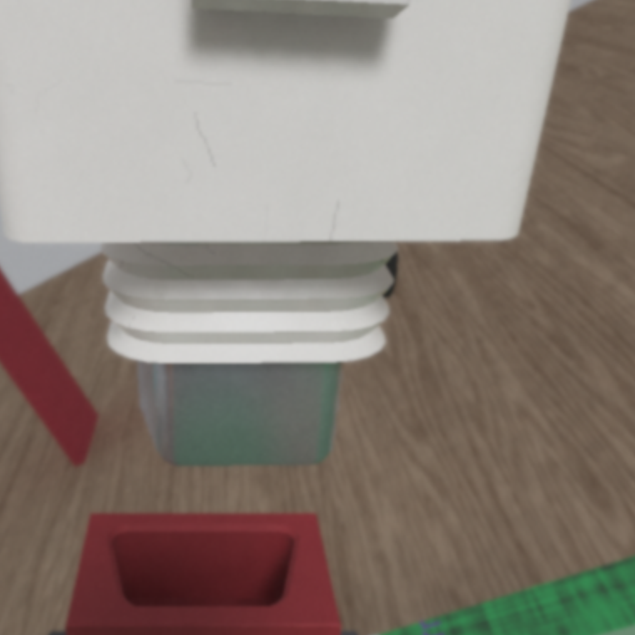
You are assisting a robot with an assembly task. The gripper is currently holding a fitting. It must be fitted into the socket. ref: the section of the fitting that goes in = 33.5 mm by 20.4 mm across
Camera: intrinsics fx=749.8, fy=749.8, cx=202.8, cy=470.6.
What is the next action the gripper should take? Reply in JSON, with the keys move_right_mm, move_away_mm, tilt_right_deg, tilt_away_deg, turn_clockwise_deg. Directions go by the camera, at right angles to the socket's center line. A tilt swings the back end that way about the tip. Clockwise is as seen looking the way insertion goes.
{"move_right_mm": -6.2, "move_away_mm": 0.1, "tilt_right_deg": 0, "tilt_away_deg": 1, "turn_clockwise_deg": 1}

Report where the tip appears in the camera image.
(241, 432)

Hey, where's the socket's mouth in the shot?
(203, 562)

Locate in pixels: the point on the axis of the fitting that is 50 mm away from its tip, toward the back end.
(252, 84)

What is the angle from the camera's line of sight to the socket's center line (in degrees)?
51°

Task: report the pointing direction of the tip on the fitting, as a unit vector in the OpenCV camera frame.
[0.00, 0.84, 0.55]

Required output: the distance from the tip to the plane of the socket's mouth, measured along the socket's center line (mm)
26.8 mm

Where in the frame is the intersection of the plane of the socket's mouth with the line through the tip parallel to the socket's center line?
(237, 563)

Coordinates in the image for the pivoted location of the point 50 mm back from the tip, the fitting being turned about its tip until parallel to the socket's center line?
(252, 83)

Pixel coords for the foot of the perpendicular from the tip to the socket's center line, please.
(203, 432)
